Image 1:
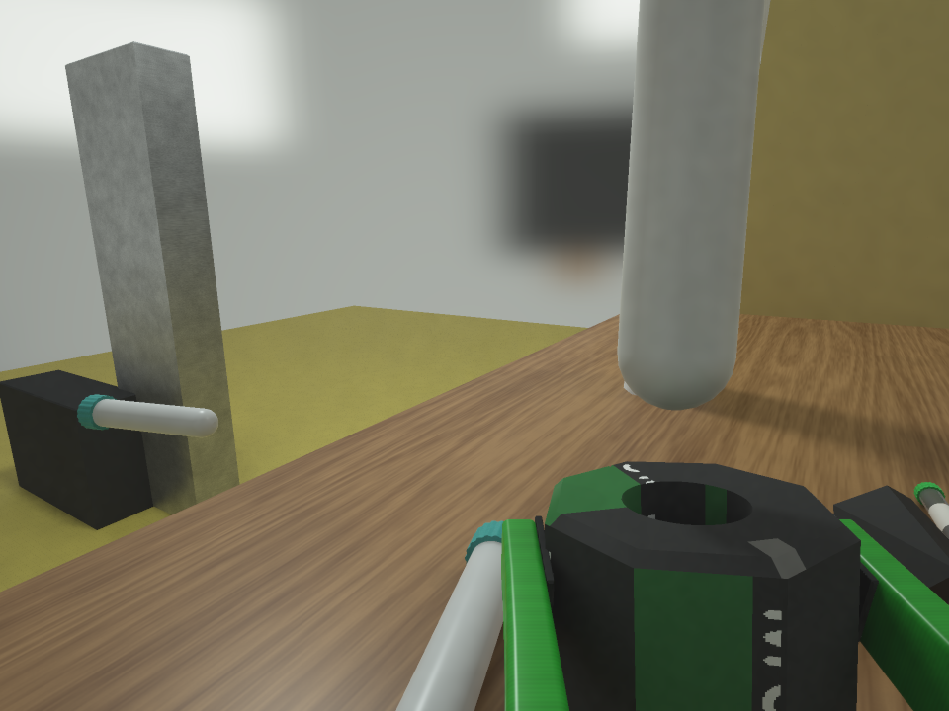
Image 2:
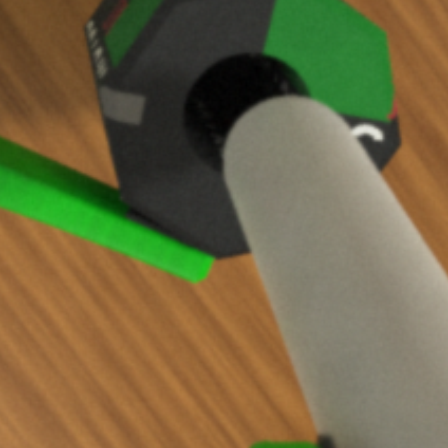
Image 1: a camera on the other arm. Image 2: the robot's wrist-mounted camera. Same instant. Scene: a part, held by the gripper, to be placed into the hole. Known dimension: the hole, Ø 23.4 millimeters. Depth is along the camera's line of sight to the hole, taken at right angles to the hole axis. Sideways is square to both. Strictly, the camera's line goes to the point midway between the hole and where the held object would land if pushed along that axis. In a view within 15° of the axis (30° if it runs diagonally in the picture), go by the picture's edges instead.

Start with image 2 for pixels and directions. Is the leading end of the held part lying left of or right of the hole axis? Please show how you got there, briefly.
Tip at (278, 137), hole at (248, 115)
Gap along the axis ≈ 18.0 mm
Pushed straight in, it lands at (256, 105)
Its miss has a component of 7.8 px right
Scale that way ≈ 5.57 px/mm
Offset = 7.8 / 5.57 = 1.4 mm
Answer: Right
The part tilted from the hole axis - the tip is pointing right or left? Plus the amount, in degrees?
Right, 1°
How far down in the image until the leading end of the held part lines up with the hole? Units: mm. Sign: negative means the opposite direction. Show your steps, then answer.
Tip at (278, 137), hole at (248, 115)
Gap along the axis ≈ 18.0 mm
Pushed straight in, it lands at (256, 105)
Its miss has a component of 10.0 px up in the image
Scale that way ≈ 5.37 px/mm
Offset = 10.0 / 5.37 = 1.9 mm
Answer: 1.9
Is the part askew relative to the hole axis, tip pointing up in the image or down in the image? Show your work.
Tip at (278, 137)
50 mm back along its center line: (357, 295)
If it were straight, that would be at (365, 264)
The difference has a component of 31.7 px down in the image
At about 7.49 px/mm, that's 31.7 / 7.49 = 4.2 mm
Its tail end leans asin(4.2 / 50) = 5° that way, so its tip points up in the image
Answer: Up
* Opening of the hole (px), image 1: (684, 501)
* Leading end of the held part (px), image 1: (670, 408)
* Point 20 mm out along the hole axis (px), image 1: (683, 398)
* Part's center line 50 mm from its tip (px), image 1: (690, 138)
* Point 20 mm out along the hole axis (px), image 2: (271, 152)
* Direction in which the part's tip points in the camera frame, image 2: [-0.01, -0.31, 0.95]
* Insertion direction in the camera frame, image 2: [-0.03, -0.23, 0.97]
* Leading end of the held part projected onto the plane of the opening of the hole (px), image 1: (671, 500)
